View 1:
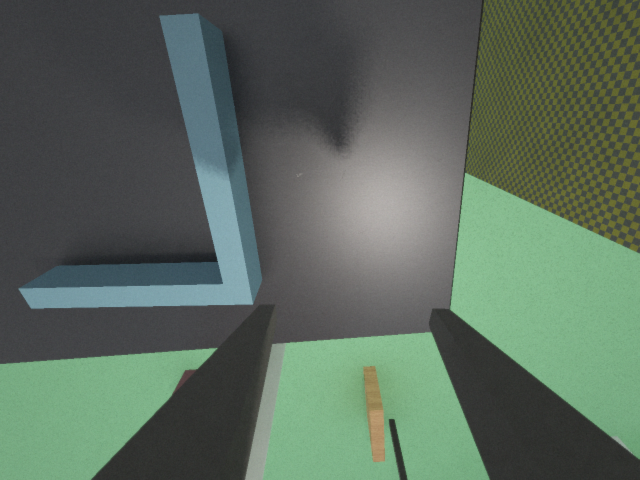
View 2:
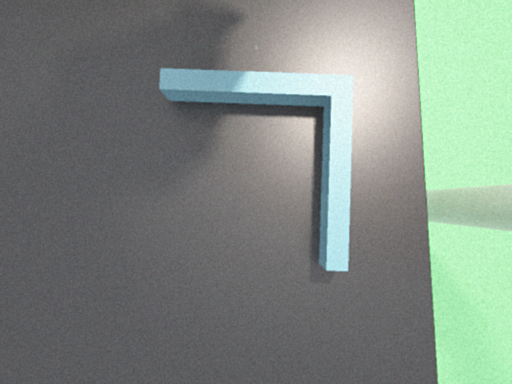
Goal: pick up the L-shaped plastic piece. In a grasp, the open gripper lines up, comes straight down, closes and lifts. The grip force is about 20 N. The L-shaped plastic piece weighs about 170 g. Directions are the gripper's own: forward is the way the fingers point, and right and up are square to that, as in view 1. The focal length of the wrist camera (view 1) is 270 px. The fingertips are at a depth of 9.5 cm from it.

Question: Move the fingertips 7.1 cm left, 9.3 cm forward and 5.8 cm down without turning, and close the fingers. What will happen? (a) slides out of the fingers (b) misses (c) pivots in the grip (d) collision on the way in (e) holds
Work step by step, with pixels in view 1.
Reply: Open fingertips: [208, 285] and [279, 287]
Their height above the table: 2.0 cm
Way in: a finger hits the L-shaped plastic piece at [203, 298].
Answer: d

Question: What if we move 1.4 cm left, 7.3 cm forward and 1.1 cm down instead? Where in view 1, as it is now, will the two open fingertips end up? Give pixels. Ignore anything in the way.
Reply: [275, 245] and [363, 247]

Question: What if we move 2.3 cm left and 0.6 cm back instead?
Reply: [205, 322] and [367, 326]
